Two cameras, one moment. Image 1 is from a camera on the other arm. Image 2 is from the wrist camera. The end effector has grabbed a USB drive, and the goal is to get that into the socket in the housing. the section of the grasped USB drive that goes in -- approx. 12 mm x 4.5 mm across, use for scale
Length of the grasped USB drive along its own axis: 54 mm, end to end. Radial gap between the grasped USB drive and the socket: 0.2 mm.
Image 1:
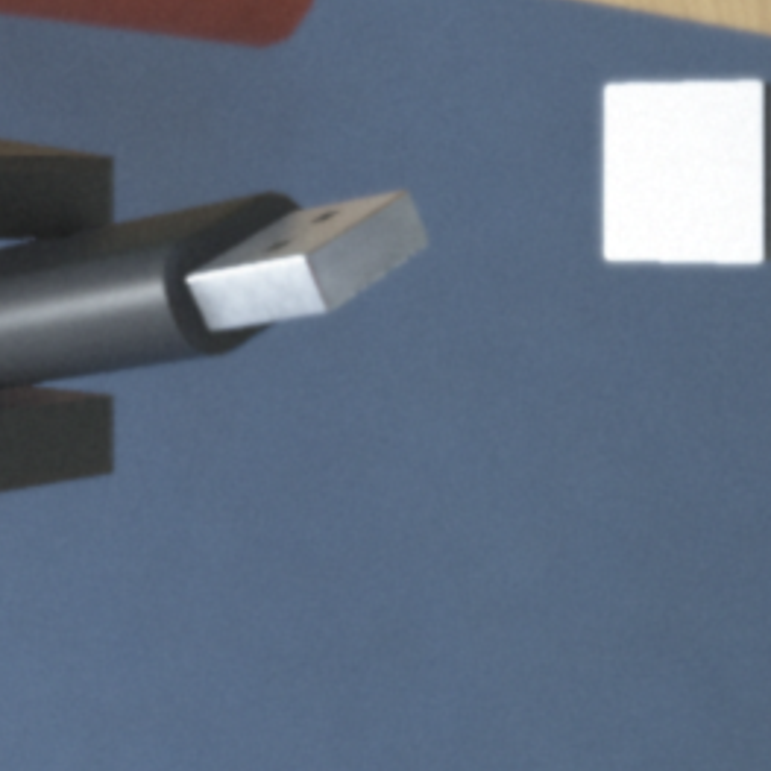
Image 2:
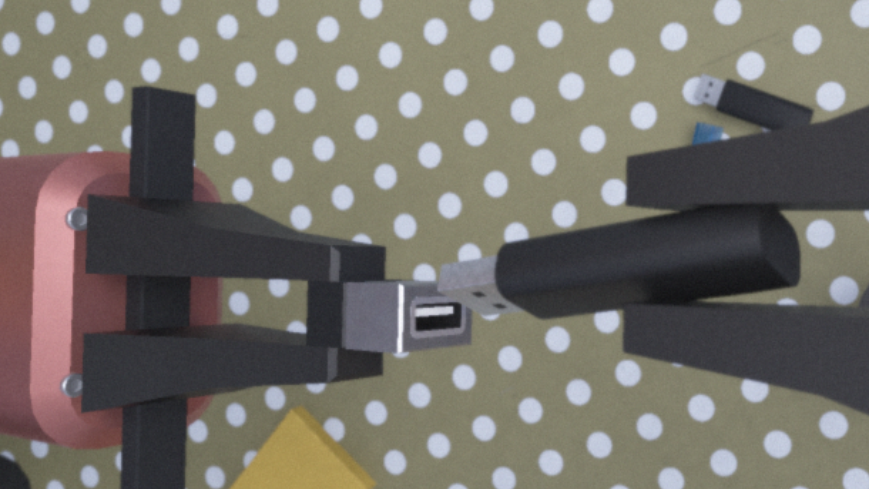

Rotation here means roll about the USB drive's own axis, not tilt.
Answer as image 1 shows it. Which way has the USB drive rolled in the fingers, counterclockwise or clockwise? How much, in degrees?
counterclockwise, 22 deg
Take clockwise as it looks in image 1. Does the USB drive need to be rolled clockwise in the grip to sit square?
yes
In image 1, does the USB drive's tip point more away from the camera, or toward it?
toward
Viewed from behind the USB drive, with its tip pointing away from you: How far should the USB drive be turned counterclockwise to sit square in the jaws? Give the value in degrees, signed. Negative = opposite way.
22
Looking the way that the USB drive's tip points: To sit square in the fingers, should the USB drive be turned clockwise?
no
